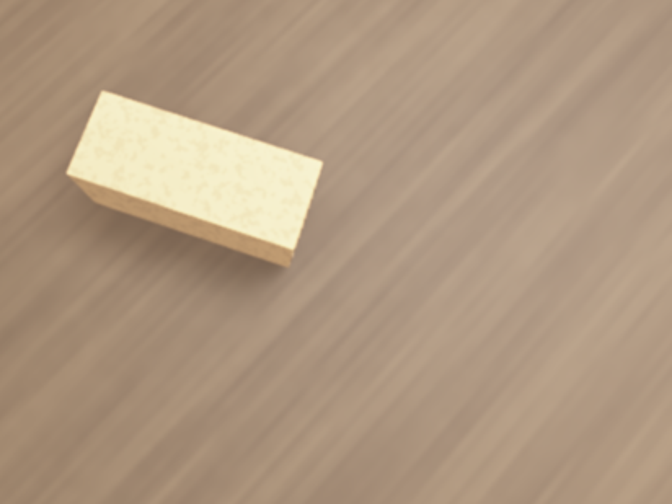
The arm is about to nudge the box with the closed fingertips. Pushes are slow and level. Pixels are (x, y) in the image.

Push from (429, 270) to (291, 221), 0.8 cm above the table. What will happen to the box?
It slides along with almost no turn.

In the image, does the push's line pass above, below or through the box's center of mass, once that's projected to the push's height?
Through it

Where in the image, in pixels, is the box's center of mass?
(200, 183)

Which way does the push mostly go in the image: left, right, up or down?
left
